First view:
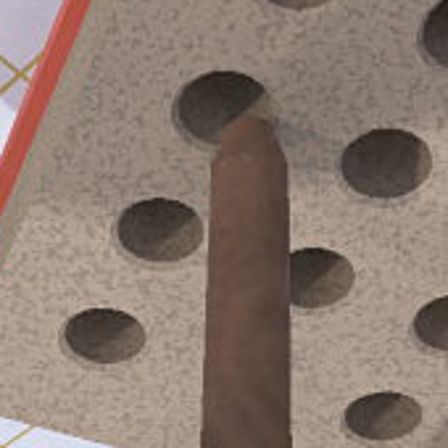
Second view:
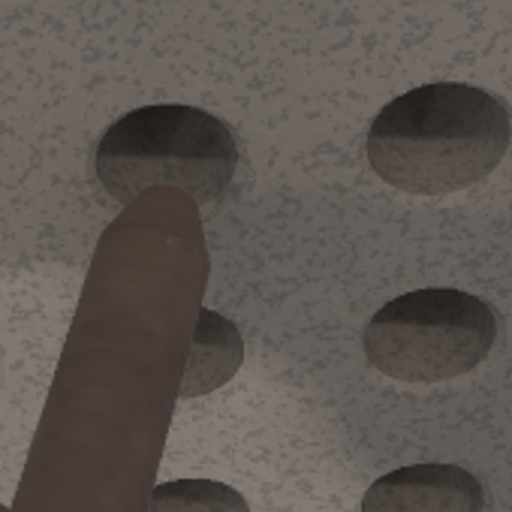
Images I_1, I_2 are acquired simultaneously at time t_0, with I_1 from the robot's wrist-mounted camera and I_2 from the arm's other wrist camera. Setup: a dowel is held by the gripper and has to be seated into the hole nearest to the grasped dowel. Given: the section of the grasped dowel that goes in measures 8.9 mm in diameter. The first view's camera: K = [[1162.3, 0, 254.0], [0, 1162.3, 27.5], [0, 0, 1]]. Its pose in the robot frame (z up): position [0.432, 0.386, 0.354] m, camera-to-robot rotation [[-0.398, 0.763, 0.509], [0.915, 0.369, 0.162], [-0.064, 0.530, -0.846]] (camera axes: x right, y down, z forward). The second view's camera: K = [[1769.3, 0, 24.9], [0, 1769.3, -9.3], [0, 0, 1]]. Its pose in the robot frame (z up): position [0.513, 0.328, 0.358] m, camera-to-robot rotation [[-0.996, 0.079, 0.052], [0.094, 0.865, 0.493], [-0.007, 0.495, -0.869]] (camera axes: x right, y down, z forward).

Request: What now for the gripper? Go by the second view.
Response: Swing the dowel's tail end 17° right and 6° towards the camera, pivoting on its tip. Shift the dowel 3.2 mm towards the camera. Then push it straight in.
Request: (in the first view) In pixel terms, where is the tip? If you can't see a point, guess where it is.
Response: (250, 127)
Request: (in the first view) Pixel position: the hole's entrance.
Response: (225, 113)
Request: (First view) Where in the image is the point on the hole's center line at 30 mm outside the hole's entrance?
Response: (218, 308)
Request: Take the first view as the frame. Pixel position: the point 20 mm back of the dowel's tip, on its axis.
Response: (248, 286)
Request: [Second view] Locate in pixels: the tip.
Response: (168, 206)
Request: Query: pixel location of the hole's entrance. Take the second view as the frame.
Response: (167, 166)
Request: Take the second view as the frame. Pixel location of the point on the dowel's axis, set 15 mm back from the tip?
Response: (123, 358)
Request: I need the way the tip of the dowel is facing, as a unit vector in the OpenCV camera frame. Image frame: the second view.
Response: [0.27, -0.64, 0.71]
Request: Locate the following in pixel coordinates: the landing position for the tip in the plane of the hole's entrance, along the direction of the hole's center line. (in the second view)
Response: (167, 198)
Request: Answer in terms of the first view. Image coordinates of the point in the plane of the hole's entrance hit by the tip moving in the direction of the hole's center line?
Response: (250, 122)
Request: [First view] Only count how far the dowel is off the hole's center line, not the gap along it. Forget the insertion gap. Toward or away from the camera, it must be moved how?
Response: Toward the camera
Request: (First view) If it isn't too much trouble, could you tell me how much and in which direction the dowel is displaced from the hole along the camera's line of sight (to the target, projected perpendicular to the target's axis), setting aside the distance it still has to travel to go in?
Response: 1.3 mm away from the camera
